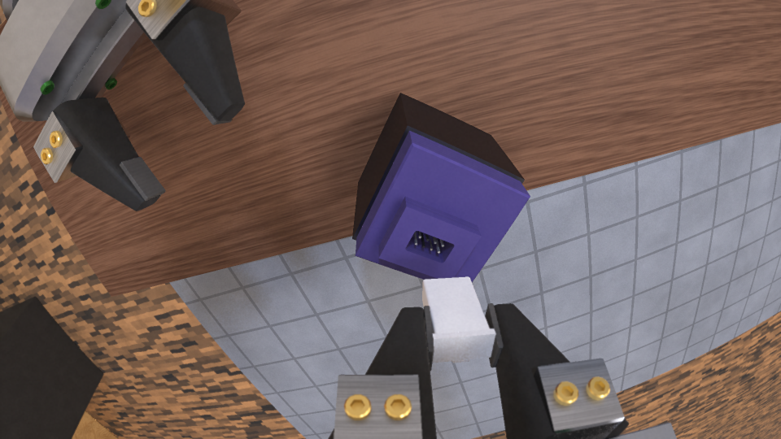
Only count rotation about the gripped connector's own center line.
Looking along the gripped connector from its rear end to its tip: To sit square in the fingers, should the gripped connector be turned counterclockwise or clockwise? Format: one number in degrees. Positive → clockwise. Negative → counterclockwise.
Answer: 0
